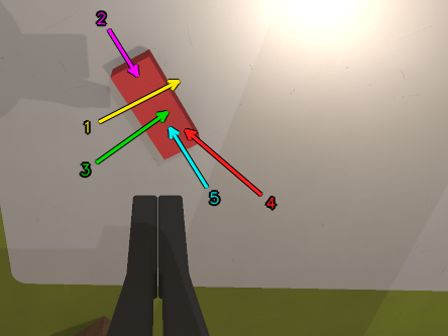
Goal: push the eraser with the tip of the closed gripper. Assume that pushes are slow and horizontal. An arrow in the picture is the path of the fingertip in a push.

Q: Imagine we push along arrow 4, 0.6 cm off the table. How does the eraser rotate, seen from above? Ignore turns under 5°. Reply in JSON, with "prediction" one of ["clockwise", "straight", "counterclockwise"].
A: {"prediction": "straight"}
